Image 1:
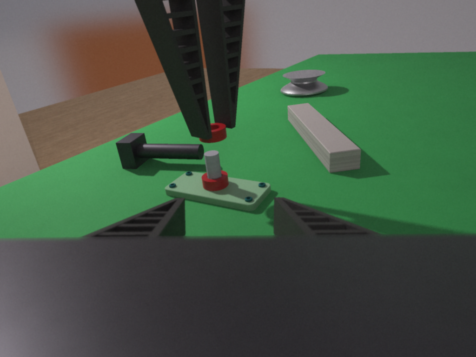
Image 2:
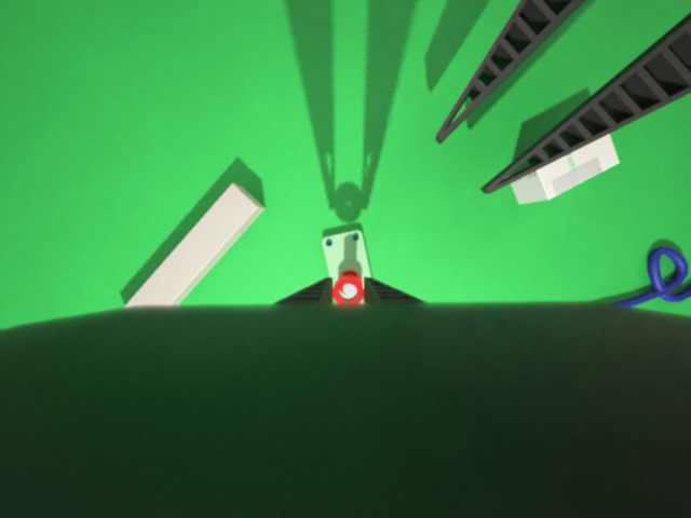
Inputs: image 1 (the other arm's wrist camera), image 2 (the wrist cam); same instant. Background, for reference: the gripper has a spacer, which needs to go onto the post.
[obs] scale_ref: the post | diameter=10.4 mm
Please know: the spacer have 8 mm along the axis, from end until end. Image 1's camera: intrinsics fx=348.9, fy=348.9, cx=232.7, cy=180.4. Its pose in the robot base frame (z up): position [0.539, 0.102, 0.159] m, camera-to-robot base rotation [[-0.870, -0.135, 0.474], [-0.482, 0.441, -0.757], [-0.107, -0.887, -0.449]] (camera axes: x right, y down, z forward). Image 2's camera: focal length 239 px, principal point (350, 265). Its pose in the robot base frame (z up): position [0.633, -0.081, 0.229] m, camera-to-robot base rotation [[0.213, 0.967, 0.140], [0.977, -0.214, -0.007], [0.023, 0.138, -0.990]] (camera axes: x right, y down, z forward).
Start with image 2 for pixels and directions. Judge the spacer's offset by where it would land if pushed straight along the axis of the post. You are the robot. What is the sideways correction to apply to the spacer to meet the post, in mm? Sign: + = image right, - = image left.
+2 mm
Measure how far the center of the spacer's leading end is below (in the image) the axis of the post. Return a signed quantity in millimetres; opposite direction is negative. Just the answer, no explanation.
-2
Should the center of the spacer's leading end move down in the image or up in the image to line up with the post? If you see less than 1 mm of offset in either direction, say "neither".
down
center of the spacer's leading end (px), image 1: (213, 138)
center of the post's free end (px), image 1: (211, 153)
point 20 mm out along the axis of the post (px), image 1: (207, 126)
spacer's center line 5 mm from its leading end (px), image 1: (212, 131)
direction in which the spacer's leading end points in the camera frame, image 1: [0.11, 0.89, 0.45]
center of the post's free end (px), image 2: (350, 289)
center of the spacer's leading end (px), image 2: (348, 289)
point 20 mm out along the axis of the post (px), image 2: (351, 296)
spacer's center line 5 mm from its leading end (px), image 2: (348, 291)
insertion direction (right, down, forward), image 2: [-0.02, -0.14, 0.99]
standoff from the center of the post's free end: 11 mm
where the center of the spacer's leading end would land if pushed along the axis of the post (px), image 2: (348, 286)
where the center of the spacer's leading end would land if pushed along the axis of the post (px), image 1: (215, 152)
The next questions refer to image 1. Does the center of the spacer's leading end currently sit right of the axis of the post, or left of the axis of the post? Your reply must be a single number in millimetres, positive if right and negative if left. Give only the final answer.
3
